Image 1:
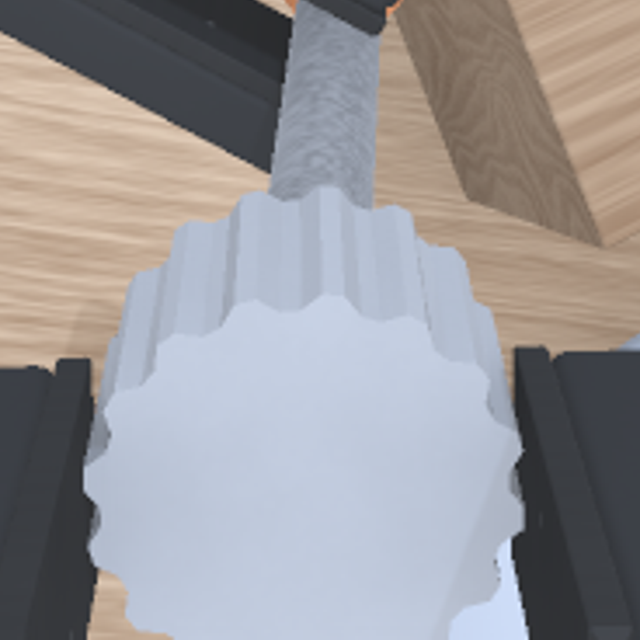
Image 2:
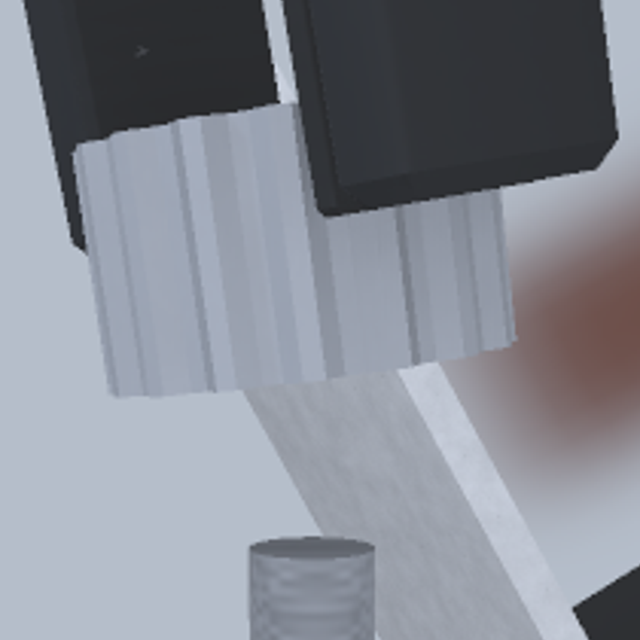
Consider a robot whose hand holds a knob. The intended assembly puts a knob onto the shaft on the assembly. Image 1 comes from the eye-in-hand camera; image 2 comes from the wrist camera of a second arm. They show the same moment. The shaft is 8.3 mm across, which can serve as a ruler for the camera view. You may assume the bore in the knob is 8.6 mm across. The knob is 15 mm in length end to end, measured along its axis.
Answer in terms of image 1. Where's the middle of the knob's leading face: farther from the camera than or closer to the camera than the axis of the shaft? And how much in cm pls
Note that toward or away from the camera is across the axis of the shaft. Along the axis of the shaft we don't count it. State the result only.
0.0 cm
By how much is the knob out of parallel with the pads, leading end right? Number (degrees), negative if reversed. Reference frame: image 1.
0.1
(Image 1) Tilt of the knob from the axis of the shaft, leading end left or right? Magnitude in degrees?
3.1° left
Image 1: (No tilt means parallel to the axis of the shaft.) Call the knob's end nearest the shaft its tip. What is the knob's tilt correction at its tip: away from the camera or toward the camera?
The tip needs 6.7° toward the camera.
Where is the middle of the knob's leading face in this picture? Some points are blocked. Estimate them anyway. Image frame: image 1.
(304, 367)
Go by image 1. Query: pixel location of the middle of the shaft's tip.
(313, 269)
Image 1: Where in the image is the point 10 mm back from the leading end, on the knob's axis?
(305, 451)
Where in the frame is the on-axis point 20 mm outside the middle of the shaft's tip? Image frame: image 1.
(296, 449)
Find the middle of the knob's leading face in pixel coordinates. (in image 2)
(312, 367)
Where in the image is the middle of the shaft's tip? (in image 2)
(312, 547)
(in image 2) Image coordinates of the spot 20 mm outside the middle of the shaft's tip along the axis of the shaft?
(312, 233)
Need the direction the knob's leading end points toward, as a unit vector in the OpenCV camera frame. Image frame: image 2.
[0.13, 0.97, 0.18]
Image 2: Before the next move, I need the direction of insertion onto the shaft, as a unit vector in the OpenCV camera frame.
[0.00, 0.98, 0.19]
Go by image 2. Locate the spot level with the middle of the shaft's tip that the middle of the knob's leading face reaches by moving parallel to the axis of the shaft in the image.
(312, 547)
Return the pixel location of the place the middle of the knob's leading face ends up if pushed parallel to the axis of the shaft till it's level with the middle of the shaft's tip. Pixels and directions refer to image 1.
(313, 269)
